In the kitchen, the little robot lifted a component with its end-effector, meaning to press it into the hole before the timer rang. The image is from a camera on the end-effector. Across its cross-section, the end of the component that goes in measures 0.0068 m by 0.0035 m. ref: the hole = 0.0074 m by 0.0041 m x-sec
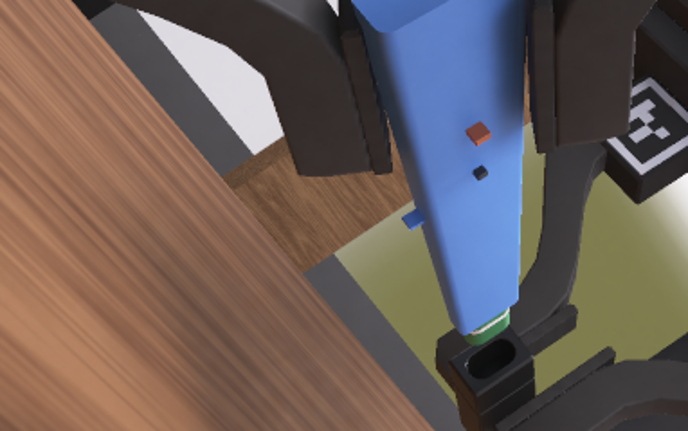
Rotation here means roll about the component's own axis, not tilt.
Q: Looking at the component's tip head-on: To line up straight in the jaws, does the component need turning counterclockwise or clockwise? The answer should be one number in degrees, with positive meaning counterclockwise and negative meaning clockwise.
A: 27.9
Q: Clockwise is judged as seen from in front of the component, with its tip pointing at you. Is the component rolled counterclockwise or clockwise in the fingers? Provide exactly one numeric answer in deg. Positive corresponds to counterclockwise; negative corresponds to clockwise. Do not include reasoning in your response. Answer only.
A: -27.9
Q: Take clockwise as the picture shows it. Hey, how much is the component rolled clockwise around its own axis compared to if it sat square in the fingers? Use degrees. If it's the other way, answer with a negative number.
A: -27.9
